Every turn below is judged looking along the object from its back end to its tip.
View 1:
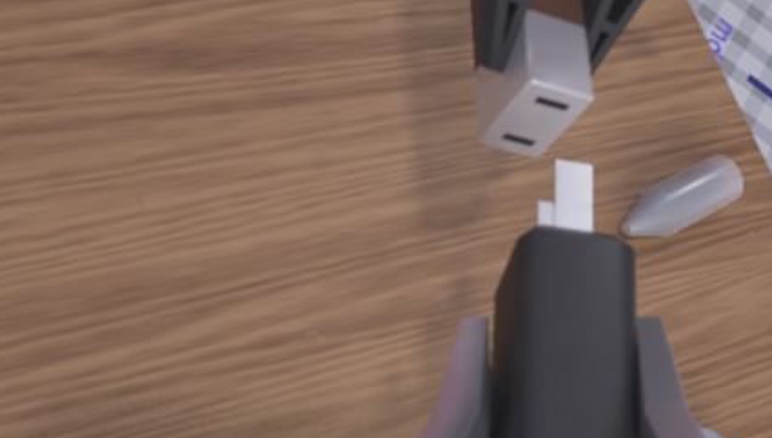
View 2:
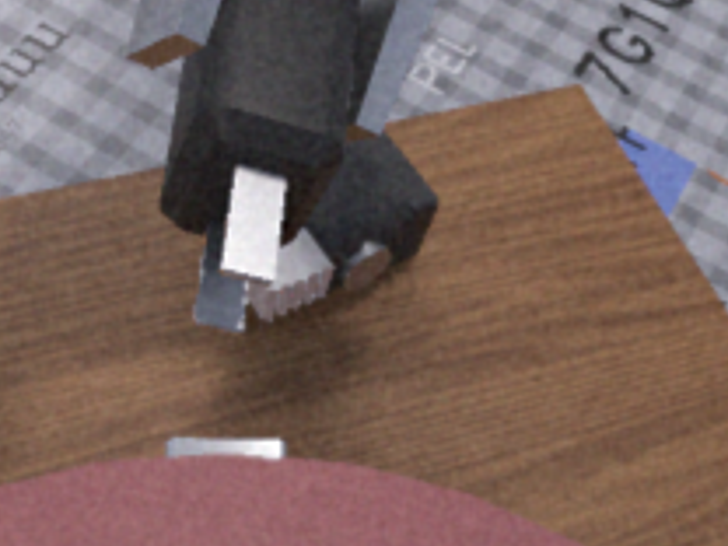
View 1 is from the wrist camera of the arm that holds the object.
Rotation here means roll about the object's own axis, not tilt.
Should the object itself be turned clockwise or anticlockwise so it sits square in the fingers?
Anticlockwise
